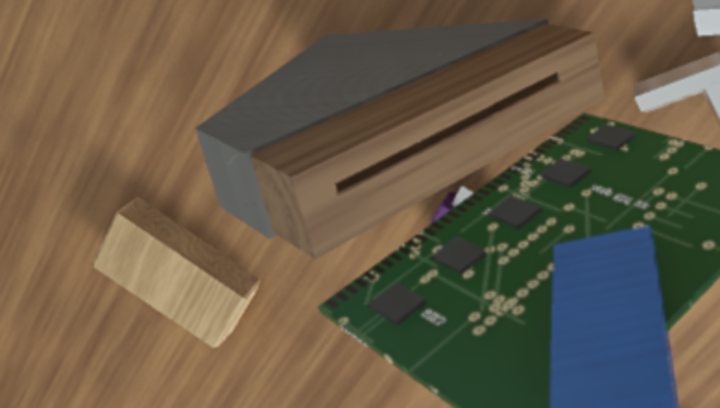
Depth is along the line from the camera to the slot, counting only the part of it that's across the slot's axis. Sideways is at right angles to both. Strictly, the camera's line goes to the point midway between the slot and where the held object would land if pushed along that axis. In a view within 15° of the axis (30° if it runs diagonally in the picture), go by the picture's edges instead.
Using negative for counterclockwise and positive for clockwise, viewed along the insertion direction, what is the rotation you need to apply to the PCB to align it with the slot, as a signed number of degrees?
+7°
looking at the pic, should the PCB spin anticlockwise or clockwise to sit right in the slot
clockwise
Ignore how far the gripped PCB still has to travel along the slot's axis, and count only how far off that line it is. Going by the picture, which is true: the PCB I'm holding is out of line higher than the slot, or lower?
lower
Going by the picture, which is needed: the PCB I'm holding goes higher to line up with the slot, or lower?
higher
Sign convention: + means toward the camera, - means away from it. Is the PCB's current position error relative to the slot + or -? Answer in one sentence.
The error is +.
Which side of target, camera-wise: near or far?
Near.
